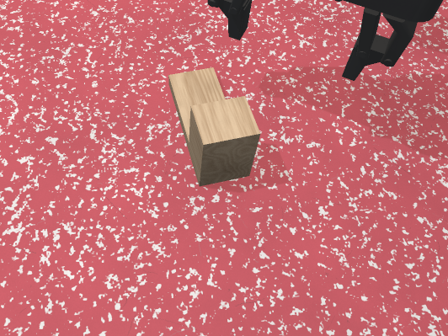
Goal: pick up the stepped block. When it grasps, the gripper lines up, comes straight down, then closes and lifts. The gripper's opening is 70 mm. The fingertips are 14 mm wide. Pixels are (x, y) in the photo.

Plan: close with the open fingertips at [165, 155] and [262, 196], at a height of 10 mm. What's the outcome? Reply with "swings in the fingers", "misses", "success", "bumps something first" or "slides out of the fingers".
slides out of the fingers
